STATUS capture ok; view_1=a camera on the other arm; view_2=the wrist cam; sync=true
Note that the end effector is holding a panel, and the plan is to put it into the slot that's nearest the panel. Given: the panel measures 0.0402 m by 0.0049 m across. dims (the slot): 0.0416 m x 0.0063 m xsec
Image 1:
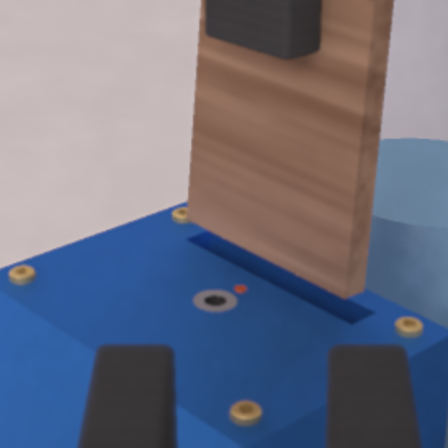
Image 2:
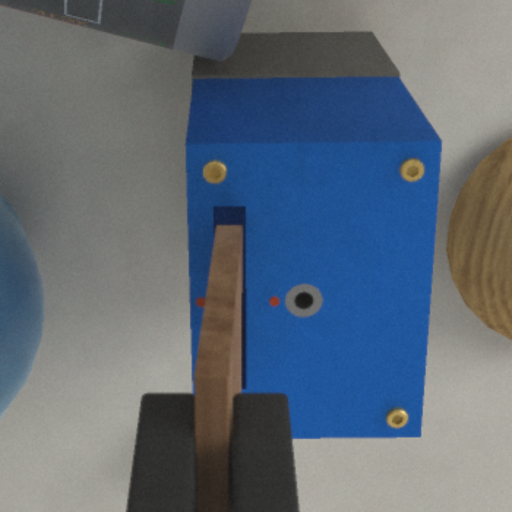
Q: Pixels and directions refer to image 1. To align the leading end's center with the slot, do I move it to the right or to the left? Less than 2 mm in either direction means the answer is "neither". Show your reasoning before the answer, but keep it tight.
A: Leading end at (270,254), slot at (276,274)
Gap along the axis ≈ 3.2 mm
Pushed straight in, it lands at (269,270)
Its miss has a component of 6.3 px to the left
Scale that way ≈ 5.6 px/mm
Offset = 6.3 / 5.6 = 1.1 mm
=> neither
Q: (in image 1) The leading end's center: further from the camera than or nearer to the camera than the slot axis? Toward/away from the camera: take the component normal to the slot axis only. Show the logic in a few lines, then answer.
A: Image 1: leading end at (270,254), slot at (276,274)
Image 2: leading end at (229,317), slot at (230,301)
Let g be the gap along the axis, d the offset away from image 1's camera, and s the offset to the right in image 1
s ≈ -1.1 mm
In image 1 it looks 3.5 mm out along the axis: 0.89 g + 0.46 d = 3.5
In image 2 it looks -0.3 mm across the axis (right is positive): -0.73 d - 0.69 s = -0.3
Solving: g = 3.2 mm, d = 1.5 mm
=> further
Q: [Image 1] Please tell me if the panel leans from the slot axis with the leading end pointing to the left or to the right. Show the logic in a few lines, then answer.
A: Leading end at (270,254)
30 mm back along its center line: (284,94)
If it were straight, that would be at (278,96)
The difference has a component of 5.9 px to the right
At about 5.8 px/mm, that's 5.9 / 5.8 = 1.0 mm
Its rear end leans asin(1.0 / 30) = 2° that way, so its leading end points to the left
=> left
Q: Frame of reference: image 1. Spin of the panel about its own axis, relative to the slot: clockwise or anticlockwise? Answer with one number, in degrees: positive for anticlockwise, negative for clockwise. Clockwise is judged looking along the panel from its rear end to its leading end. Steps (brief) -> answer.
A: Across its leading end, its midline runs from (196,216) to (354,295)
Matched to the slot, that would run from (195,217) to (355,295)
So it's rolled about 1° clockwise
=> -1
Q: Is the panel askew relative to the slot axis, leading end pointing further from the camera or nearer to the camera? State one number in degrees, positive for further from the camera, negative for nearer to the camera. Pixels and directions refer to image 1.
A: -2
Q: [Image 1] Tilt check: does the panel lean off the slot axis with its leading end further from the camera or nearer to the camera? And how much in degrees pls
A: 2 degrees nearer
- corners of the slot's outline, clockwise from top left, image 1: (185,239), (209,229), (376,312), (351,325)
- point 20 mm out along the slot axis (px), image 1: (281,170)
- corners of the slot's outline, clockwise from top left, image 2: (213,206), (245,205), (246,389), (216,389)
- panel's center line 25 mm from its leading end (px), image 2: (222,389)
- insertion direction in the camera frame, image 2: [0.00, -0.34, 0.94]
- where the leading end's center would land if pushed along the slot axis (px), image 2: (229,309)
